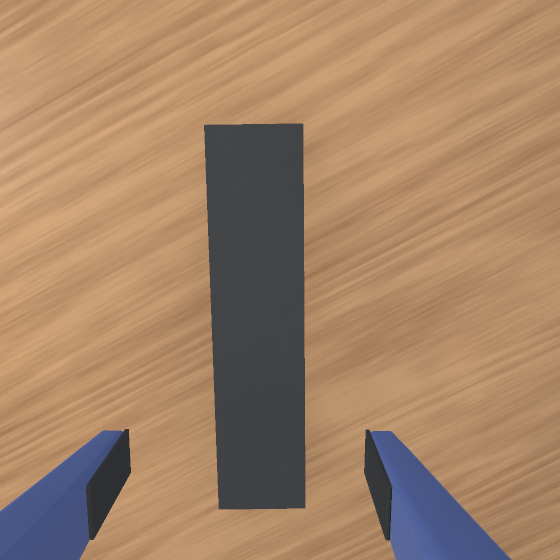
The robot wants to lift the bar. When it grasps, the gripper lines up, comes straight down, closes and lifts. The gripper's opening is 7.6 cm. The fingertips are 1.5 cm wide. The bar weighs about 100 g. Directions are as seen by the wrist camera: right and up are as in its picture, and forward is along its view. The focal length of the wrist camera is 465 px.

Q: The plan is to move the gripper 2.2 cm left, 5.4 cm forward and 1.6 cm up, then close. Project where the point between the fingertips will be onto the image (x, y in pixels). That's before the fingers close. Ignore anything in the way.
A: (205, 370)

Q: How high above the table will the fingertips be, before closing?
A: 0.3 cm

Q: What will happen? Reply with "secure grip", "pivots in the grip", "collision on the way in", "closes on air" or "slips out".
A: collision on the way in
